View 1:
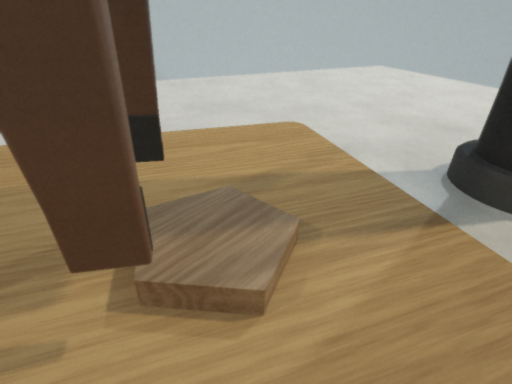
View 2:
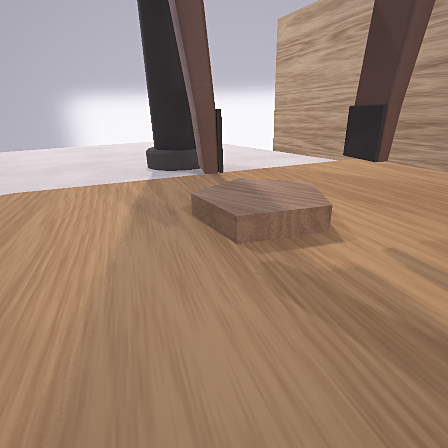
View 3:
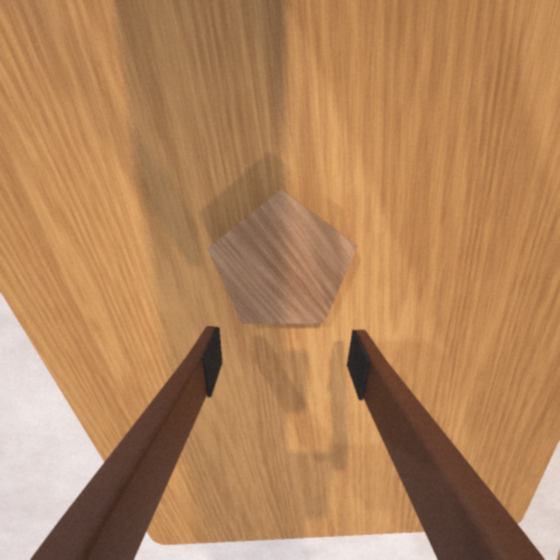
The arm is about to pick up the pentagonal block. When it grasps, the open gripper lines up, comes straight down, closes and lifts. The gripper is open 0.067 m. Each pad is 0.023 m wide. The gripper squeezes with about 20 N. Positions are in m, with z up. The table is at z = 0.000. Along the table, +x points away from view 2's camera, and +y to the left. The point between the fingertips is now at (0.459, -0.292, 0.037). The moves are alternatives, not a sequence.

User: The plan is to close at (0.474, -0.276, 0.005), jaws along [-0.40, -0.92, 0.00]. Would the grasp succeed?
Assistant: No

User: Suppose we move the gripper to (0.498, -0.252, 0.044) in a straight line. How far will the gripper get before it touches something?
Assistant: All the way

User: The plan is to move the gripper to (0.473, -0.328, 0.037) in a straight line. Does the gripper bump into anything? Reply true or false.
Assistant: false

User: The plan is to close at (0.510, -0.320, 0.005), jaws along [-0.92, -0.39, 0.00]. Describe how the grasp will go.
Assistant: A finger catches its edge, and pushes it aside.

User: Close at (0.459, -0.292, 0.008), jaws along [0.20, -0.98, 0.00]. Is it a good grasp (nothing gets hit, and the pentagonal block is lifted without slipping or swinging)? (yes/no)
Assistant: yes

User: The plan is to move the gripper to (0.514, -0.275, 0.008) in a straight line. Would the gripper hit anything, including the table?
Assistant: Yes.
